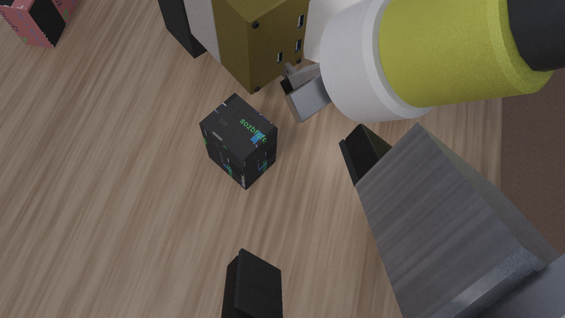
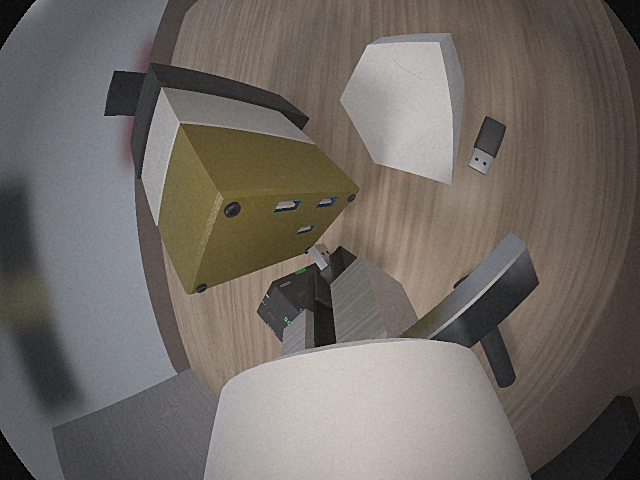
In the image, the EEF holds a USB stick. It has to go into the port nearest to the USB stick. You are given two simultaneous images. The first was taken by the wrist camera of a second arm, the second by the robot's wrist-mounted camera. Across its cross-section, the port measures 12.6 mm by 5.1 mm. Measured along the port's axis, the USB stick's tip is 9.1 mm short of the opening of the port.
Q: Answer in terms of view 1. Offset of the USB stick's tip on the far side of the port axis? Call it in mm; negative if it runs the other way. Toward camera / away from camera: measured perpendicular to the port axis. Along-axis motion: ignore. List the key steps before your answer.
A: View 1: tip at (284, 68), port at (279, 58)
View 2: tip at (315, 246), port at (306, 229)
Let g be the gap along the axis, d the offset away from view 1's camera, and s the offset downward in view 1
s ≈ 3.0 mm
In view 1 it looks 7.9 mm out along the axis: 0.89 g + 0.46 d = 7.9
In view 2 it looks -1.8 mm across the axis (right is positive): 0.89 d - 0.45 s = -1.8
Solving: g = 9.1 mm, d = -0.5 mm
So: -0.5
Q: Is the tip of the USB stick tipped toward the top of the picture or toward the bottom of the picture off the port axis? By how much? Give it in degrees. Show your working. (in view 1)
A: Tip at (284, 68)
10 mm back along its center line: (292, 77)
If it were straight, that would be at (293, 76)
The difference has a component of 0.8 px toward the bottom of the picture
At about 1.34 px/mm, that's 0.8 / 1.34 = 0.6 mm
Its tail end leans asin(0.6 / 10) = 3° that way, so its tip points toward the top of the picture
So: Up, 3 degrees
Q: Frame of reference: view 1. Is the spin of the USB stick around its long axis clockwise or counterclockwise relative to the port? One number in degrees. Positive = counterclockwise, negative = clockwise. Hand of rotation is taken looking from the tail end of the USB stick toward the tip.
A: -12
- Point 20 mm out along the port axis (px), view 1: (297, 74)
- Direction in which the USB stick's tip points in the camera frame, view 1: [-0.60, -0.74, 0.31]
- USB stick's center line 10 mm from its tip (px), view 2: (327, 262)
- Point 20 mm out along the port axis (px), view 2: (331, 260)
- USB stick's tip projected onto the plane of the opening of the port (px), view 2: (304, 233)
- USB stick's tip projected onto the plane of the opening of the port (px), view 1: (277, 60)
